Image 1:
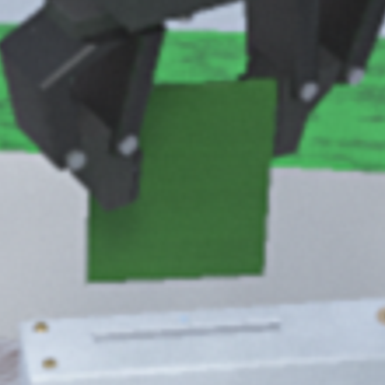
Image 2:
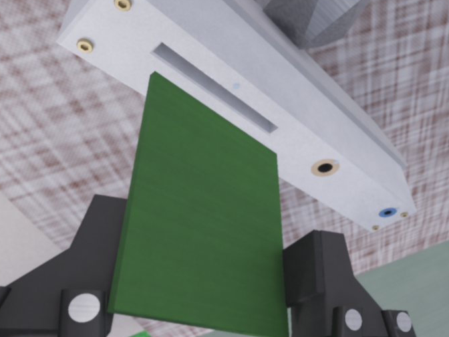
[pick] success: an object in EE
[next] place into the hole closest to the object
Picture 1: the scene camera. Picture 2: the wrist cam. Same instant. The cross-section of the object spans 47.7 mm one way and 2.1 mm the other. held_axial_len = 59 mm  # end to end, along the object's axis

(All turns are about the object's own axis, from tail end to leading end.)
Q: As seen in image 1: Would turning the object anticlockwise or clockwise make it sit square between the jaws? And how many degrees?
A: 25° anticlockwise
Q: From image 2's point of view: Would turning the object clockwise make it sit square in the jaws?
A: no
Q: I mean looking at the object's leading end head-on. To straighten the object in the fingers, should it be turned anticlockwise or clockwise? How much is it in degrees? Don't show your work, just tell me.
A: 25° clockwise
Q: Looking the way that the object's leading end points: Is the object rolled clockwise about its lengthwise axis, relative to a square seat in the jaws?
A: yes
